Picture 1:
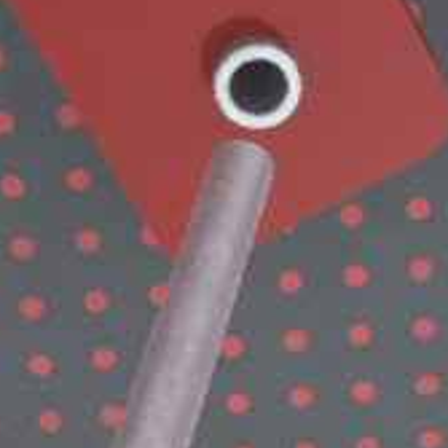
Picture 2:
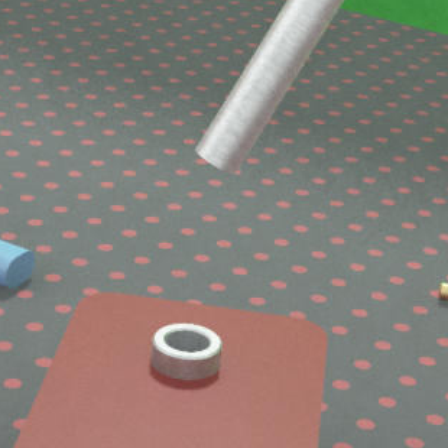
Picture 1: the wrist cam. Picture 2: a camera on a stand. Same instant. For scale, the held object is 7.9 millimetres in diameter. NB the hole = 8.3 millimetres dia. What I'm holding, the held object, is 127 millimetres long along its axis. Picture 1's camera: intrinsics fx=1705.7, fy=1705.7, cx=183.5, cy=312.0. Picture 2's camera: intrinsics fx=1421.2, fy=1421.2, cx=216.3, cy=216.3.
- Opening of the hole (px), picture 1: (258,88)
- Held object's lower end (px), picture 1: (243,163)
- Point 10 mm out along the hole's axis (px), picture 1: (261,109)
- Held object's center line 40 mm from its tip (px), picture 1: (160,417)
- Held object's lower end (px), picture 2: (215,162)
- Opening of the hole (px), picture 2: (187,339)
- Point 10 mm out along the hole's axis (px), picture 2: (192,291)
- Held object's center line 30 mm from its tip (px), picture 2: (309,9)
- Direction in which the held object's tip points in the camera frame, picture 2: [-0.52, 0.83, 0.18]
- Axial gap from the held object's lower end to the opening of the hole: 36.7 mm
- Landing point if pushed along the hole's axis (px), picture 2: (196,350)
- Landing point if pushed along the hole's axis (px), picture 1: (234,75)
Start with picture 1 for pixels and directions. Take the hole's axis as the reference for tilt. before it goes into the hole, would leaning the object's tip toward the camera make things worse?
yes
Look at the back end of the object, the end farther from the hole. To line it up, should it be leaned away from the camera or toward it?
Toward it
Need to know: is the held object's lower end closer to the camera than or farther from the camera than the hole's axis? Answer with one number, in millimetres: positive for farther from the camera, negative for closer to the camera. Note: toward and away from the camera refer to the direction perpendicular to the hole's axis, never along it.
-2.2
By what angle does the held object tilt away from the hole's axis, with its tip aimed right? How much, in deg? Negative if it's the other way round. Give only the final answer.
17.2
